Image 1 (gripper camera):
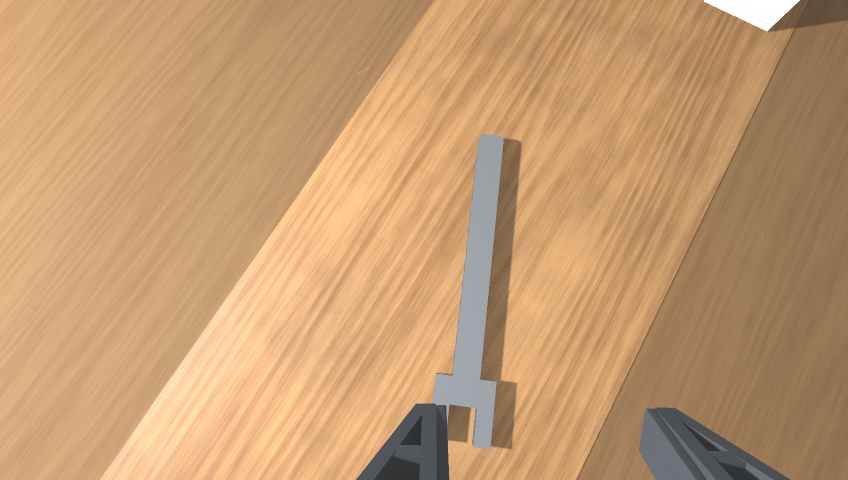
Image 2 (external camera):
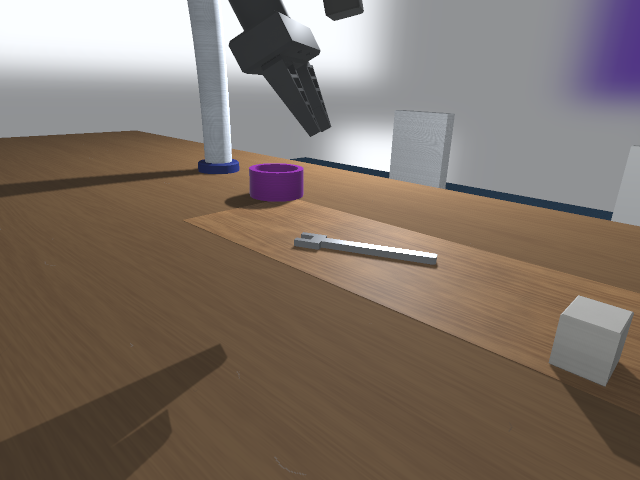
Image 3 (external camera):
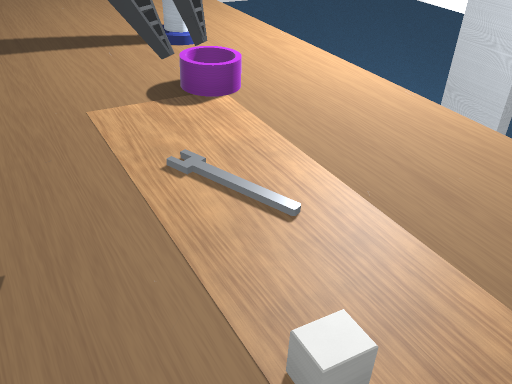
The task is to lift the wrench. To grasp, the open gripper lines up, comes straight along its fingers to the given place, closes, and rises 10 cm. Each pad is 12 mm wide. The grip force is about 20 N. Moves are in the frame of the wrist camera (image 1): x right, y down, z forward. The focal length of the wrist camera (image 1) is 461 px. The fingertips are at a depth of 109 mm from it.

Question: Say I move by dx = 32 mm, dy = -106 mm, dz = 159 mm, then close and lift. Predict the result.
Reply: A finger hits the wrench on the way in.
